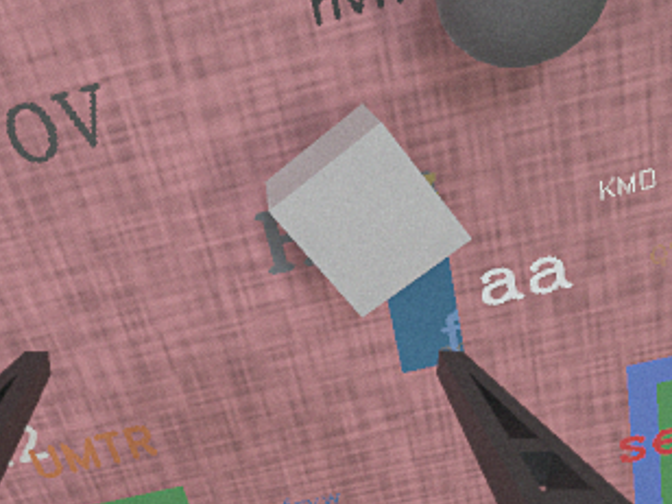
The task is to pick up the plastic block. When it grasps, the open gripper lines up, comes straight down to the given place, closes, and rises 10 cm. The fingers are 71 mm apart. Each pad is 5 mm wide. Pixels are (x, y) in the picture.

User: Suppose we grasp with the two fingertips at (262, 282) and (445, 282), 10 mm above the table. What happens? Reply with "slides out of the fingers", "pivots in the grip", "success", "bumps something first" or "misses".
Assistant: slides out of the fingers
